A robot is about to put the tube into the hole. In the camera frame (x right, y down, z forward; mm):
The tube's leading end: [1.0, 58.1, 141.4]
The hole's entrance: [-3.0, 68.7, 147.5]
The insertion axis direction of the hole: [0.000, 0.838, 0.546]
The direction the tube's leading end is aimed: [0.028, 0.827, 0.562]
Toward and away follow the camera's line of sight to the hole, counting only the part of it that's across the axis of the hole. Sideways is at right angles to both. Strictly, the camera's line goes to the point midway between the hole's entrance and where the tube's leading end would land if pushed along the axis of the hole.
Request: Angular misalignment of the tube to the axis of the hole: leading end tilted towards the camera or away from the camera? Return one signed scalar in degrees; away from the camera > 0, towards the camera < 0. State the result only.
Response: 1
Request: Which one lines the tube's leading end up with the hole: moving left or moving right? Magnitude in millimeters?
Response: left, 4.0 mm
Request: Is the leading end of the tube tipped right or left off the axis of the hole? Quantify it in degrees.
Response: right, 2°
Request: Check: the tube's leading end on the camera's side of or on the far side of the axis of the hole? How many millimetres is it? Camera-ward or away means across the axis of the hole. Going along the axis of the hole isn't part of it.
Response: far side, 0.6 mm
